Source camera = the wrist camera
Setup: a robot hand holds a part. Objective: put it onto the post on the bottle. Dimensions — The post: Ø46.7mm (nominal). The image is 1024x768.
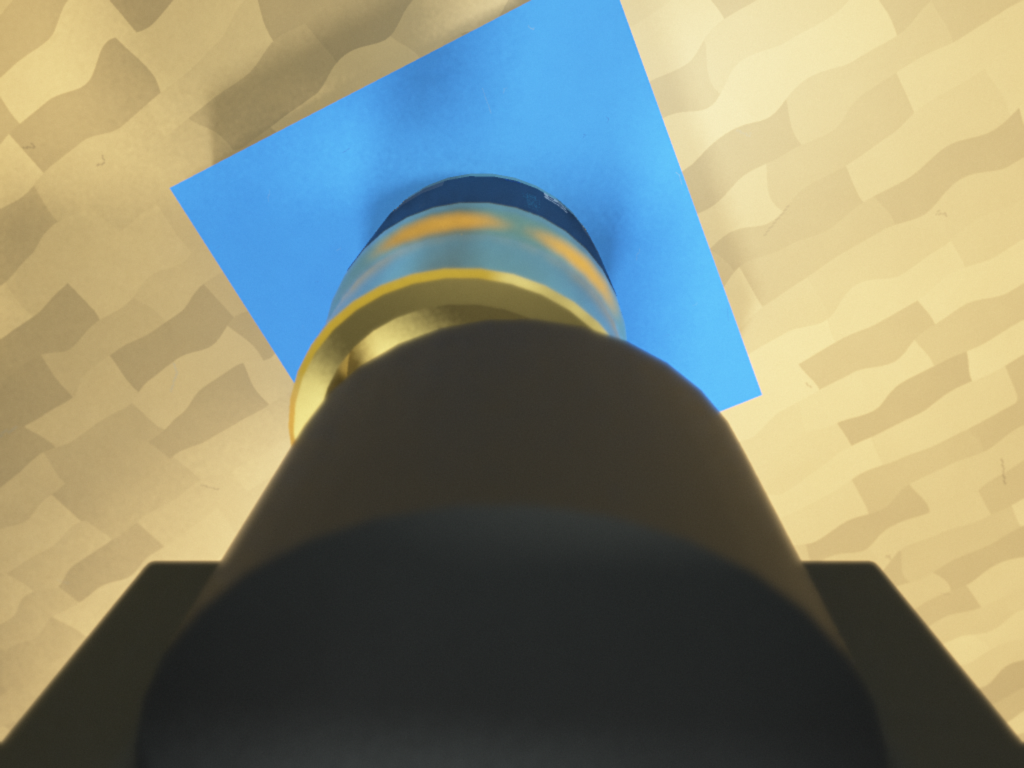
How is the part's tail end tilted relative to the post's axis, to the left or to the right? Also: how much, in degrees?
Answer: left, 2°
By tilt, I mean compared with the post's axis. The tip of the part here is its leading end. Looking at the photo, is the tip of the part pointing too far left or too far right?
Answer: It's pointing too far right.
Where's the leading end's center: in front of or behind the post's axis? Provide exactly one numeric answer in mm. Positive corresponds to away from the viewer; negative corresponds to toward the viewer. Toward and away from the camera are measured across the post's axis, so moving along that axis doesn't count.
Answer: 0.6
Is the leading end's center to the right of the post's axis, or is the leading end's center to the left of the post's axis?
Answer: right
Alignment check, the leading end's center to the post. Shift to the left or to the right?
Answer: left
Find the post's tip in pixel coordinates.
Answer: (466, 444)
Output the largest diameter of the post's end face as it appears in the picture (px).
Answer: 344 px
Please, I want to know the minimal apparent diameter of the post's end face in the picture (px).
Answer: 301 px
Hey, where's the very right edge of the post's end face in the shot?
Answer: (636, 452)
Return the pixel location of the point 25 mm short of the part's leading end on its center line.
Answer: (509, 742)
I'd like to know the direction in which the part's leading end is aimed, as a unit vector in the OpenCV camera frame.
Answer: [0.03, -0.41, 0.91]
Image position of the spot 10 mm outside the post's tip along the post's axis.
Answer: (461, 484)
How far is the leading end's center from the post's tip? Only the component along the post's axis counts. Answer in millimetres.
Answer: 20.2 mm
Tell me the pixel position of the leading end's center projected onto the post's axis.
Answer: (455, 536)
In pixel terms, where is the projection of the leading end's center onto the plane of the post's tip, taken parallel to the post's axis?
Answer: (516, 450)
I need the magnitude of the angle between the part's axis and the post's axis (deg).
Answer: 2°
